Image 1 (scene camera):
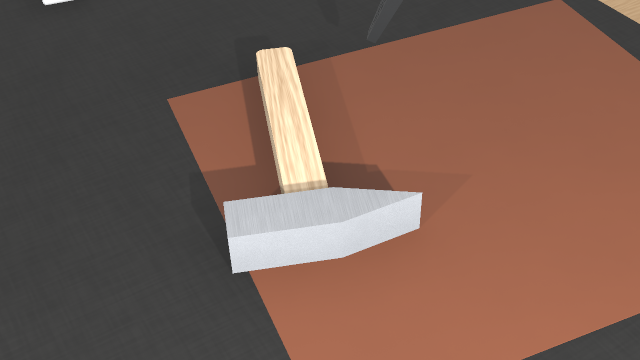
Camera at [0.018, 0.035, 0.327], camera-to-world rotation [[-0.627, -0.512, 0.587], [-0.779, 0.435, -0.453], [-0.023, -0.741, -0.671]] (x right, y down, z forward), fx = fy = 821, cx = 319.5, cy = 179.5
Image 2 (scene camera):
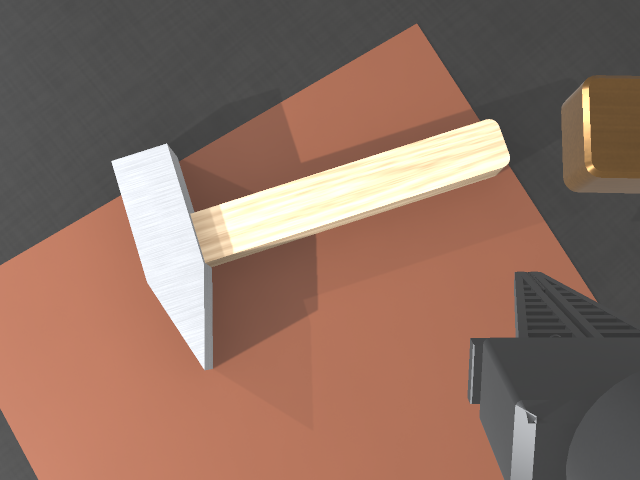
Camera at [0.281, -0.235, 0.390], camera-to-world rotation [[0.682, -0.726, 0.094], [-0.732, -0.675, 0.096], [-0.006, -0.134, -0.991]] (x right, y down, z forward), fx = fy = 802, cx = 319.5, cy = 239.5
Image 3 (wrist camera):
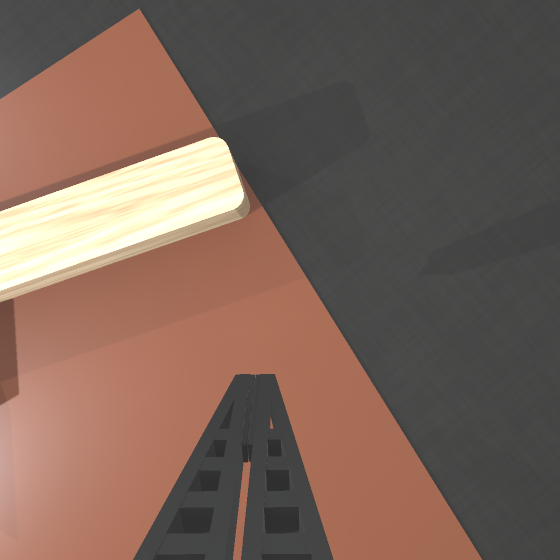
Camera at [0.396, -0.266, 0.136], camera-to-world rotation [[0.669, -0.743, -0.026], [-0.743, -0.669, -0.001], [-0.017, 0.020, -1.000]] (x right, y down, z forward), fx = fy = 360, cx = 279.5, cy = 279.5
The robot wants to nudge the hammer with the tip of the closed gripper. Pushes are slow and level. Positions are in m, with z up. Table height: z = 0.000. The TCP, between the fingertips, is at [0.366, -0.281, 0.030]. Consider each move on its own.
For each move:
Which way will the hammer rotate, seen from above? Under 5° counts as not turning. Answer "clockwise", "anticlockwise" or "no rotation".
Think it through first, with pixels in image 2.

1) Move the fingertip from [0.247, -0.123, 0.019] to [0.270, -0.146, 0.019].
Center of mass: [186, 237]
Path: [99, 236] to [167, 234]
Looking along the push, its line passes 0.001 m left of the center of mass.
That leaves almost no lever to turn it.
Answer: no rotation

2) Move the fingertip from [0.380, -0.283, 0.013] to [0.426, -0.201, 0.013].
Center of mass: [186, 237]
Path: [542, 262] to [476, 81]
Looking along the push, its line passes 0.156 m right of the center of mass.
Pushing on the right turns it counterclockwise.
Answer: anticlockwise
